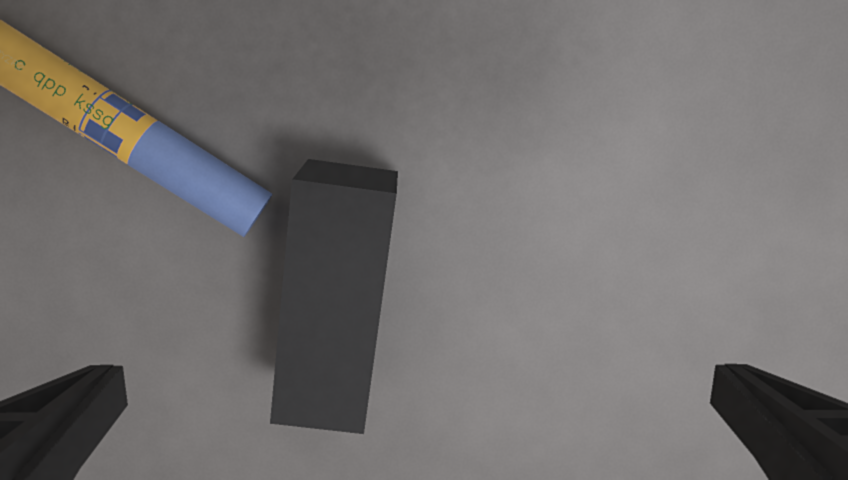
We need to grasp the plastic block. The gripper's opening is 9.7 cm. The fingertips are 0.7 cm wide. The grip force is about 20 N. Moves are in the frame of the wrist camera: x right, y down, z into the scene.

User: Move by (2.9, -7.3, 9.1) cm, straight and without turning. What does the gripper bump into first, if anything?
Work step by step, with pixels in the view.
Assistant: Path of the gripper's tip: (422, 384) to (521, 76)
Height above the table: 11.5 cm to 0.8 cm
Nothing is in the way.
Answer: Nothing
